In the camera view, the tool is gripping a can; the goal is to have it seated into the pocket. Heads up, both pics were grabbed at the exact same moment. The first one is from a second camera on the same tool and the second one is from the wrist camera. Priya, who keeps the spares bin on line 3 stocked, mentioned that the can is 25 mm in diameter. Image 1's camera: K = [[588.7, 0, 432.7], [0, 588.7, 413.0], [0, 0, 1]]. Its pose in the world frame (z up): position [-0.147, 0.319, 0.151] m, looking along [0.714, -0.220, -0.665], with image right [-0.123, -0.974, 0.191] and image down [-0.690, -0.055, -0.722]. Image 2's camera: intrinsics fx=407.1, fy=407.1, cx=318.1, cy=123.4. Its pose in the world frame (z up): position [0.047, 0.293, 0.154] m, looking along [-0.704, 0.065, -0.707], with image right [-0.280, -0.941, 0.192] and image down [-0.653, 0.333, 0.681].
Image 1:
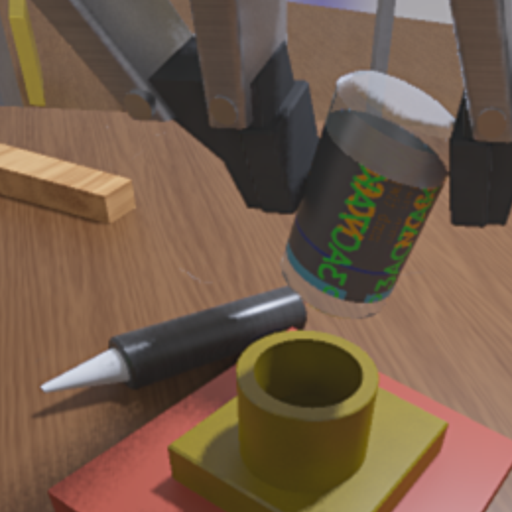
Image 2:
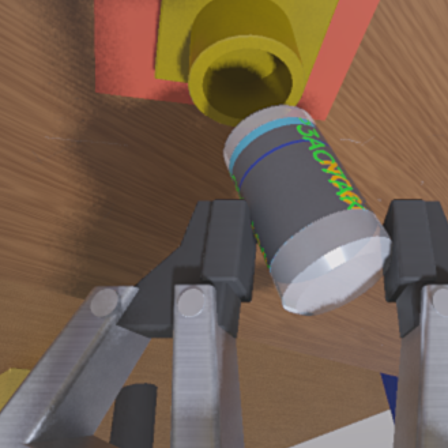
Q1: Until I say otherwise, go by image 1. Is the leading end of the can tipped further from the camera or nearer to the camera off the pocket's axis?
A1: further
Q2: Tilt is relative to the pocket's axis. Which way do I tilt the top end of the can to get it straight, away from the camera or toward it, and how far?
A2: Away from the camera, 5 degrees
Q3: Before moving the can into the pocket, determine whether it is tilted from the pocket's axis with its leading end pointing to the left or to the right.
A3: left
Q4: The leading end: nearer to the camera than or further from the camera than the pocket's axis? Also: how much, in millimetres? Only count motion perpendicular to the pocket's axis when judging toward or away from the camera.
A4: further, 0.7 mm
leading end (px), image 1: (332, 286)
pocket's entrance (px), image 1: (309, 371)
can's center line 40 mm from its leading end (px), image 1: (399, 121)
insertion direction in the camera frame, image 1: [-0.19, 0.72, 0.66]
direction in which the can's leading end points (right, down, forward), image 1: [-0.42, 0.62, 0.66]
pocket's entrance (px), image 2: (248, 86)
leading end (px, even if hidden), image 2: (268, 138)
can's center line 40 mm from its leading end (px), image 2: (337, 270)
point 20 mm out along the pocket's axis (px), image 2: (253, 131)
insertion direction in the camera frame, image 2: [-0.19, -0.68, 0.71]
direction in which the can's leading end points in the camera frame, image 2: [-0.43, -0.64, 0.63]
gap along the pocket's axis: 25.0 mm
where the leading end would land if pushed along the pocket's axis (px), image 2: (259, 80)
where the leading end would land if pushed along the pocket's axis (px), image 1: (325, 370)
